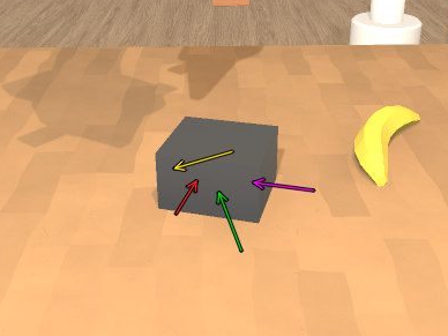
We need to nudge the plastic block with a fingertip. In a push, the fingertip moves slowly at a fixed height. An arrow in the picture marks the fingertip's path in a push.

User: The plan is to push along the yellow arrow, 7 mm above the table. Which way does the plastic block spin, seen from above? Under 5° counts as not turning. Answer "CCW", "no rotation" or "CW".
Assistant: CCW
